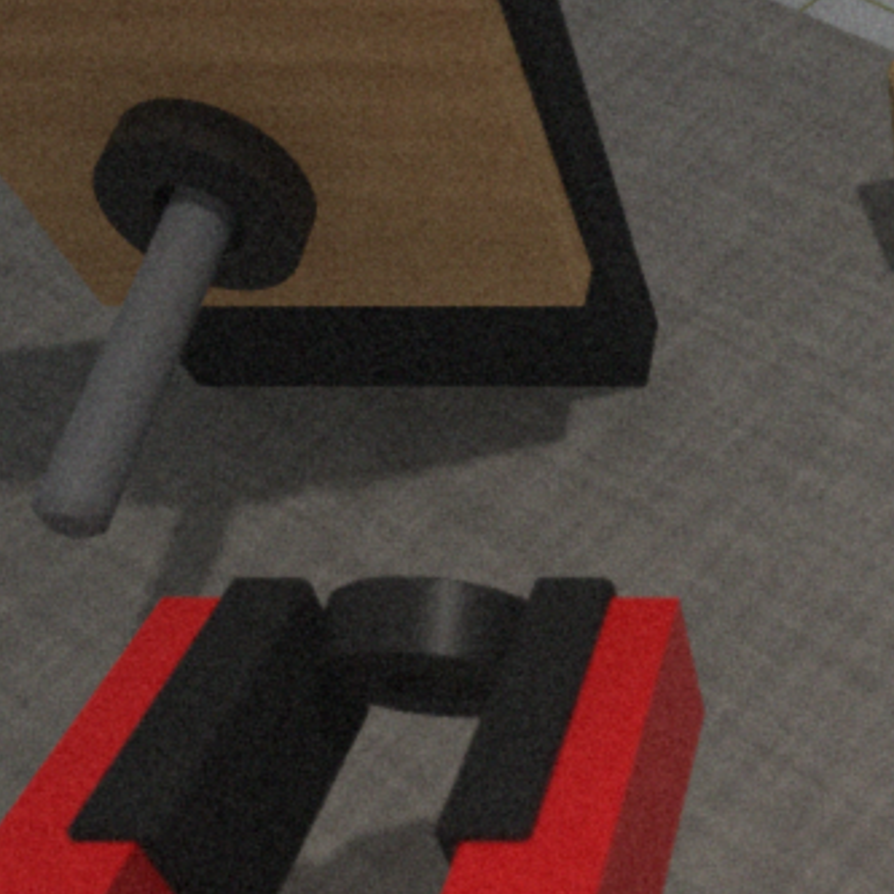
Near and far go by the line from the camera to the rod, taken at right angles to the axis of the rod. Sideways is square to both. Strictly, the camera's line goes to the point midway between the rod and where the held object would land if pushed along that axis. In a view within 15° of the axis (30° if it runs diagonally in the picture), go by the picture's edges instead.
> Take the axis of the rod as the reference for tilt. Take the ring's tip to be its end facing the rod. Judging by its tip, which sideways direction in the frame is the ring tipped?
Left

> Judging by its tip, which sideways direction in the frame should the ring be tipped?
Right

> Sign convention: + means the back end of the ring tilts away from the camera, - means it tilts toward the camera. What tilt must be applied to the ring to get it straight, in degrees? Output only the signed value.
-10

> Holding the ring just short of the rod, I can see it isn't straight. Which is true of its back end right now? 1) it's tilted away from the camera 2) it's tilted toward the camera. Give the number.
1

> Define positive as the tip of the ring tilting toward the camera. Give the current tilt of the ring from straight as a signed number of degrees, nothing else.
10

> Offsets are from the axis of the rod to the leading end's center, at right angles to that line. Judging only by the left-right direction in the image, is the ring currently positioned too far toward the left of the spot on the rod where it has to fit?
No

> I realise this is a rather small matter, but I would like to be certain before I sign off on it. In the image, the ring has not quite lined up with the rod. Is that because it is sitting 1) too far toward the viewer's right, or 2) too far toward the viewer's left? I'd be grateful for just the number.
1
